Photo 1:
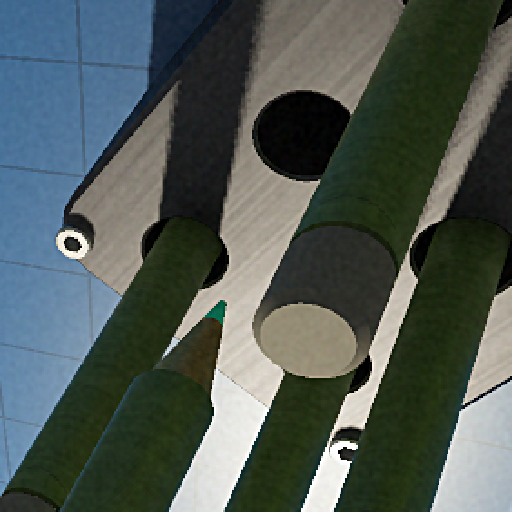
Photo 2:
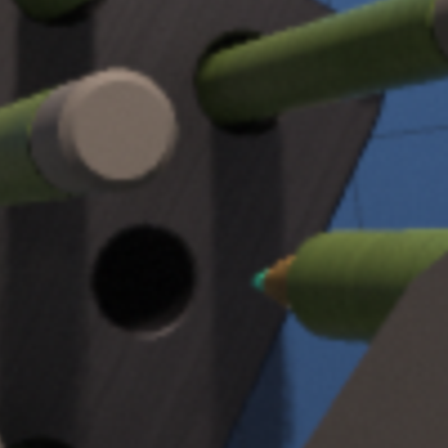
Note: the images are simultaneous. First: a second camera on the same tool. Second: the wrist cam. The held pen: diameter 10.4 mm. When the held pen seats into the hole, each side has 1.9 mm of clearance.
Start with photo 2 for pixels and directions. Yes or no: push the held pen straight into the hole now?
Yes. It's lined up and straight, so guide it straight in.
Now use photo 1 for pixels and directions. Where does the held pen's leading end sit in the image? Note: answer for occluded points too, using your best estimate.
[222, 303]
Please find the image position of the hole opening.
[304, 137]
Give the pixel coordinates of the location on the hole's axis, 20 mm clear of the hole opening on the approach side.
[266, 208]
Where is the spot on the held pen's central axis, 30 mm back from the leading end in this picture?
[143, 455]
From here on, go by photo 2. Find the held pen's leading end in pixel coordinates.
[257, 281]
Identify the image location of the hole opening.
[145, 280]
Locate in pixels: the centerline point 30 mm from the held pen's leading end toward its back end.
[377, 287]
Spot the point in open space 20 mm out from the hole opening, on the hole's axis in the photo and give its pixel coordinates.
[195, 283]
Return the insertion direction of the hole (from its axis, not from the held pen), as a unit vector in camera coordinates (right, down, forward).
[-0.42, 0.17, 0.89]
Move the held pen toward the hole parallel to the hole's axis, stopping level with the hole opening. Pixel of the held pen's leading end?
[141, 276]
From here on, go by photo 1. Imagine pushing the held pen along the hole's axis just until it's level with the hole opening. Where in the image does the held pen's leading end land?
[307, 140]
